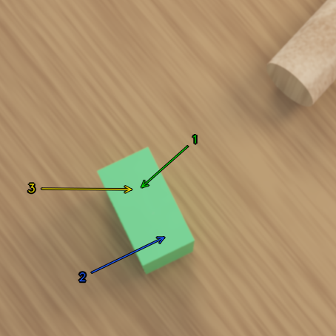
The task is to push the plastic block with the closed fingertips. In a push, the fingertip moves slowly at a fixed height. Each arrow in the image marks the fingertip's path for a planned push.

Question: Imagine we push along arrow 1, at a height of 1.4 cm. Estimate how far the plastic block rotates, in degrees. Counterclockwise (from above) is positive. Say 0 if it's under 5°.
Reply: 32
